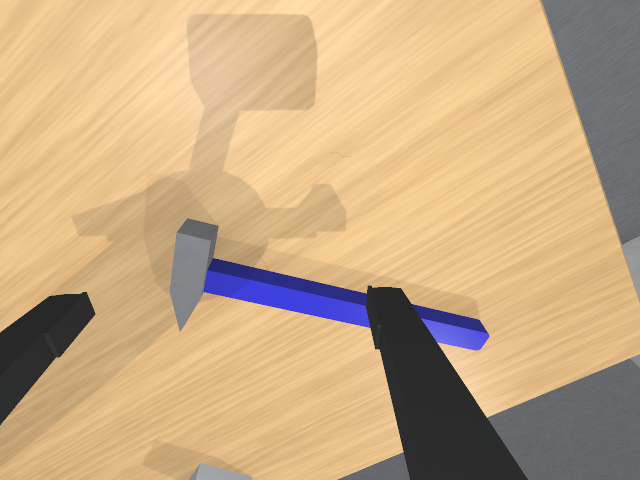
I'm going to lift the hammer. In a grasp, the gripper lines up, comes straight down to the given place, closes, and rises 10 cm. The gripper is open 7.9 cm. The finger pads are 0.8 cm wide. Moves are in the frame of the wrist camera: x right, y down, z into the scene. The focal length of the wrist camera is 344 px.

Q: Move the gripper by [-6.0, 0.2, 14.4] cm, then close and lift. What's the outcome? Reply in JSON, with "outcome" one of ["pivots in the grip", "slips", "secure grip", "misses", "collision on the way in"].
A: {"outcome": "secure grip"}
